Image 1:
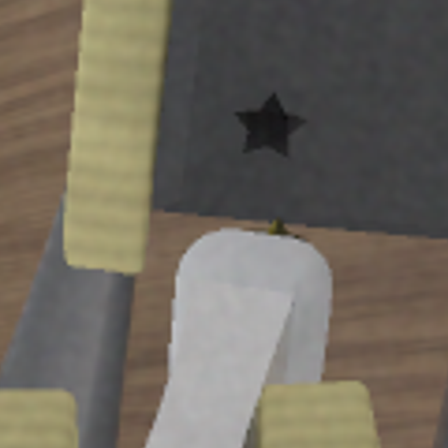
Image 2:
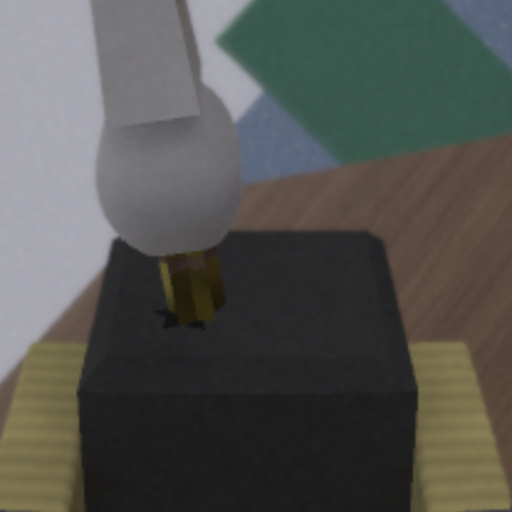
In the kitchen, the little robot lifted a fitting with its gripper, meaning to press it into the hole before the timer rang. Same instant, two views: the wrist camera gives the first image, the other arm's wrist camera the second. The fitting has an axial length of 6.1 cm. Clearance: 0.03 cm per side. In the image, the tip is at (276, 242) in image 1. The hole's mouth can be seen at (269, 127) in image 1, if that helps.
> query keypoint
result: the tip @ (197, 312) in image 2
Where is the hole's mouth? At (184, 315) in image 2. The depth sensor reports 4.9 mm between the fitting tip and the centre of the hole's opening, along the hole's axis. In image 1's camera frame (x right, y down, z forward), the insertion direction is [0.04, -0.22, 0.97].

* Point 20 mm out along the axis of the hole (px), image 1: (271, 235)
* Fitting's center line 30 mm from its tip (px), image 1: (215, 430)
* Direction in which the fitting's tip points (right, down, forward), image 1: [0.19, -0.21, 0.96]
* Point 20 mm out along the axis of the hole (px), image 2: (181, 120)
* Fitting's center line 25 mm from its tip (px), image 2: (147, 45)
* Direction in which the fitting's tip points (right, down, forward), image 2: [0.15, 0.97, 0.21]
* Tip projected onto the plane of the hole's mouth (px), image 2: (198, 359)
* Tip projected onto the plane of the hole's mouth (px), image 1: (276, 216)

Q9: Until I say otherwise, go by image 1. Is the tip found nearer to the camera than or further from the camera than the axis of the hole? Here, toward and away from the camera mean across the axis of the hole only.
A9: Further

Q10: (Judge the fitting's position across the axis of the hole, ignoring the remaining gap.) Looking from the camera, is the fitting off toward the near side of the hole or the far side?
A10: Far side

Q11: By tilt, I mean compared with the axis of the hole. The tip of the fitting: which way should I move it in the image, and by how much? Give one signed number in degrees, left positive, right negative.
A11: 8.7°

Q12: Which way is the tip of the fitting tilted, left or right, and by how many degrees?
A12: Right, 8.7 degrees

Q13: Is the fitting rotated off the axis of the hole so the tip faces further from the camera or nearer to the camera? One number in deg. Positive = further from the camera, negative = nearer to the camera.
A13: 0.8

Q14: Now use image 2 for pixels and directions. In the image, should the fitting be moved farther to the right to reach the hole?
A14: No

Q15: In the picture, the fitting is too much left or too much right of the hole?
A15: Too much right
